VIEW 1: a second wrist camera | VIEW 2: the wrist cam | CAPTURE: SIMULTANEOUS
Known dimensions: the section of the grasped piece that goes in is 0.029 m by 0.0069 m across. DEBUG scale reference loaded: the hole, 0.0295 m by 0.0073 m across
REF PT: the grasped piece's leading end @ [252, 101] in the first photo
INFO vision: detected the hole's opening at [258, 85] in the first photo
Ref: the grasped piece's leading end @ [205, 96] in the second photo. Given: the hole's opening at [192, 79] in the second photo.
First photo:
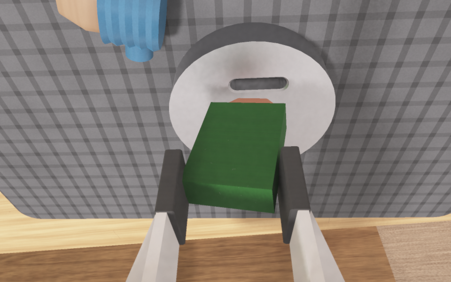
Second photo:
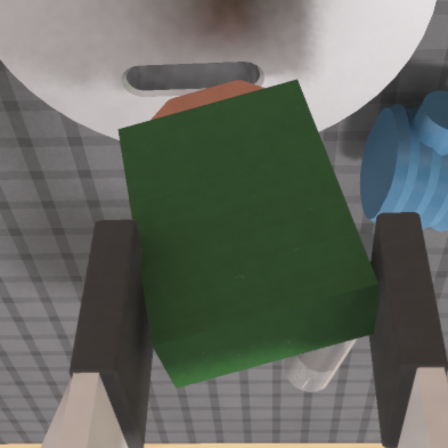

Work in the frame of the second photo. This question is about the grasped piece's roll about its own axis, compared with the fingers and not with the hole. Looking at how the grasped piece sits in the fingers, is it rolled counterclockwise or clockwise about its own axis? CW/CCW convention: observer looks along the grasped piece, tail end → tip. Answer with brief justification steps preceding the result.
Across its tip, its midline runs from [165, 107] to [245, 85]
Square in the fingers, that would run from [164, 104] to [246, 88]
So it's rolled about 7° counterclockwise
Answer: counterclockwise

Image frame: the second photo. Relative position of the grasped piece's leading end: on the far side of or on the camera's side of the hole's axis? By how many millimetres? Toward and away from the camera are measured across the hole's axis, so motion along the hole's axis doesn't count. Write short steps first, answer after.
The second photo: tip at [205, 96], hole at [192, 79]
The first photo: tip at [252, 101], hole at [258, 85]
Let g be the gap along the axis, d the offset away from the second photo's camera, and s the offset to the right in the second photo
s ≈ 3.0 mm
In the second photo it looks 3.2 mm out along the axis: 0.68 g + 0.73 d - 0.01 s = 3.2
In the first photo it looks 7.8 mm out along the axis: 0.59 g - 0.78 d - 0.2 s = 7.8
Solving: g = 9.0 mm, d = -4.0 mm
Answer: camera's side, 4.0 mm

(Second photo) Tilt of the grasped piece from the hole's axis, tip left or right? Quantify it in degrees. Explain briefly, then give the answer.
Tip at [205, 96]
50 mm back along its center line: [260, 296]
If it were straight, that would be at [195, 306]
The difference has a component of 63.9 px right
At about 5.98 px/mm, that's 63.9 / 5.98 = 10.7 mm
Its tail end leans asin(10.7 / 50) = 12° that way, so its tip points left
Answer: left, 12 degrees

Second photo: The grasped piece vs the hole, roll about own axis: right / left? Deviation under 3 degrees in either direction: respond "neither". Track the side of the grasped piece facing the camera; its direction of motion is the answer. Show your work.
Across its tip, its midline runs from [165, 107] to [245, 85]
Matched to the hole, that would run from [164, 104] to [246, 88]
So it's rolled about 7° left
Answer: left

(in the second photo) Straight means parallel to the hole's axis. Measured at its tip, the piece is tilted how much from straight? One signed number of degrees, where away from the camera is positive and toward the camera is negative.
+2°

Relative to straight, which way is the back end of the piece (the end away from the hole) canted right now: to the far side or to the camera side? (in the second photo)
Camera side
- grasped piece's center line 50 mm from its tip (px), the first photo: [231, 180]
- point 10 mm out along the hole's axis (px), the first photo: [259, 97]
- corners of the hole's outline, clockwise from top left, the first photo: [230, 80], [287, 78], [285, 89], [230, 91]
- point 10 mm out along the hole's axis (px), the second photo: [190, 112]
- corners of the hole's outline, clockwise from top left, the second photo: [124, 69], [258, 64], [259, 89], [129, 94]
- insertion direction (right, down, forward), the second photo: [0.01, -0.78, 0.62]
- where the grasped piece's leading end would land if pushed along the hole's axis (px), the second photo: [207, 67]
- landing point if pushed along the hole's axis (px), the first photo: [251, 90]

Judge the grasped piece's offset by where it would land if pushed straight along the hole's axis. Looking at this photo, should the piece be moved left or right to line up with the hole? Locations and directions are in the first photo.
It should be moved right.

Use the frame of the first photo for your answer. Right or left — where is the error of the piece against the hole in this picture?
Left
